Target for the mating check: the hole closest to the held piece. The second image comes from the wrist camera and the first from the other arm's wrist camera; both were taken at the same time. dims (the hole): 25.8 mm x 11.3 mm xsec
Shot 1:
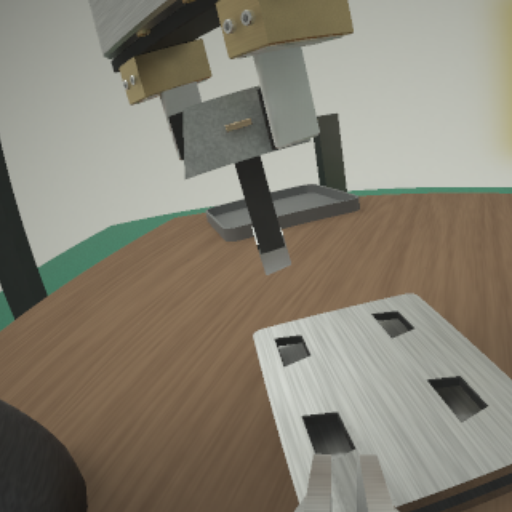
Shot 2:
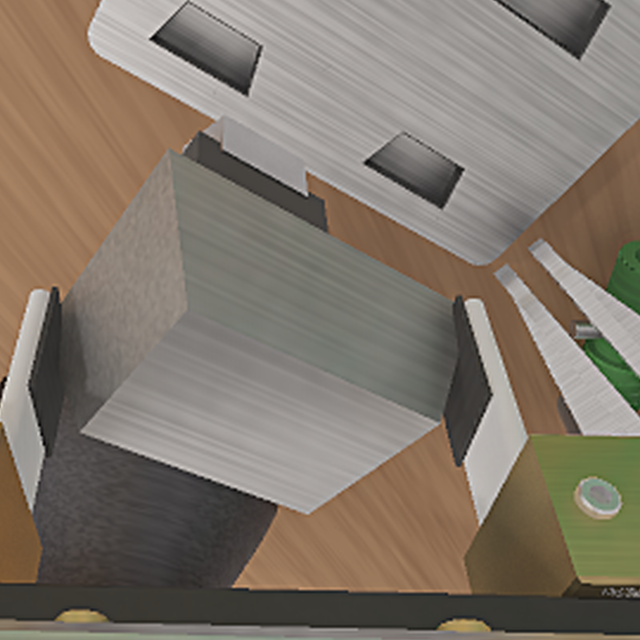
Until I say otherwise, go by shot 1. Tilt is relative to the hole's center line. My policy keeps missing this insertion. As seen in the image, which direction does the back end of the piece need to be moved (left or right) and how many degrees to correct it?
Right, 5.2 degrees
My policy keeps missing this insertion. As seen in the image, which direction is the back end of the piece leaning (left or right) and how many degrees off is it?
Left, 5.2 degrees
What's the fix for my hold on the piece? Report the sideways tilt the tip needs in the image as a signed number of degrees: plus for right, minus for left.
-5.2°
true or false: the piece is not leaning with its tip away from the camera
false
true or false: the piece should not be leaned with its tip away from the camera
true
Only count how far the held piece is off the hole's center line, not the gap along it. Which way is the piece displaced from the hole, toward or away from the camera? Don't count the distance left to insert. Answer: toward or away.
toward
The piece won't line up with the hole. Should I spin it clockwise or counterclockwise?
Spin it 2.2° counterclockwise.
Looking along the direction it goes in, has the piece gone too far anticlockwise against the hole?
No
